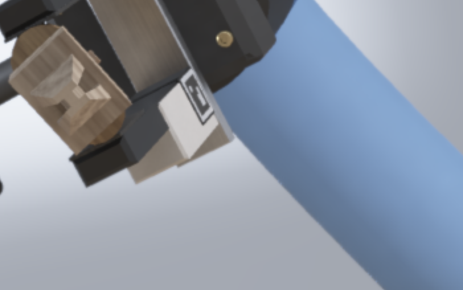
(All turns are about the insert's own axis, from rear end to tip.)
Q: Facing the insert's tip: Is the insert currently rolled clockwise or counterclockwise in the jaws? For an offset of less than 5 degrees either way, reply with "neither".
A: counterclockwise
